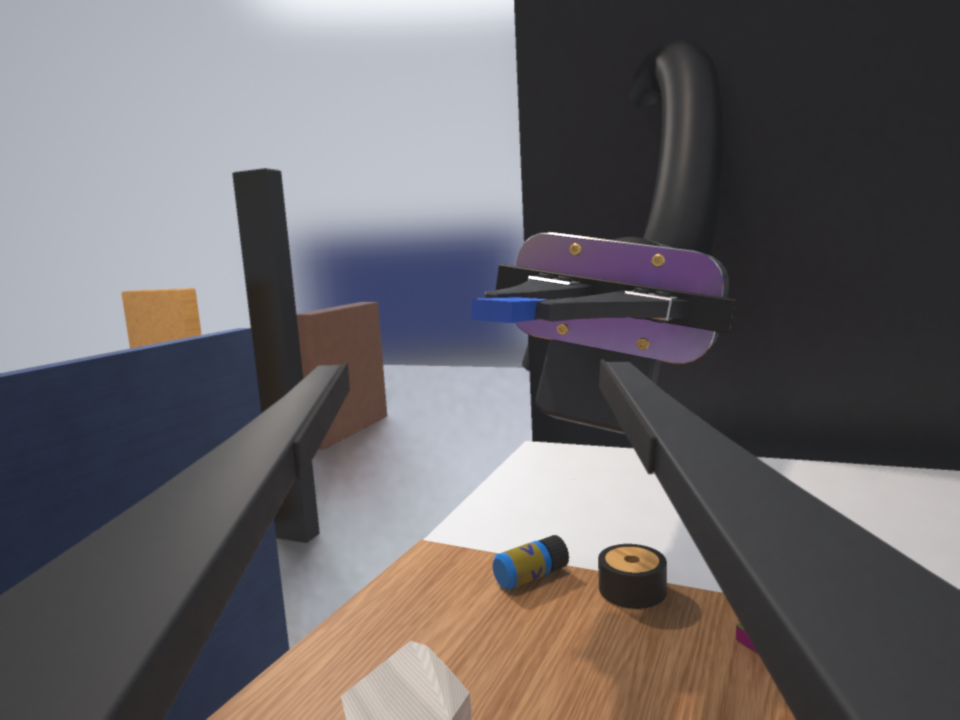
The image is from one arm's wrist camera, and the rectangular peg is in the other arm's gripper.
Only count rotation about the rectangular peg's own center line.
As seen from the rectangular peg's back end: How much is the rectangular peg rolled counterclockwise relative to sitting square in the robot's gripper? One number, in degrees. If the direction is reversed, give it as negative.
-6

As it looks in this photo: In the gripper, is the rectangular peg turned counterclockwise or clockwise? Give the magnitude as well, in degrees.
counterclockwise, 6 degrees
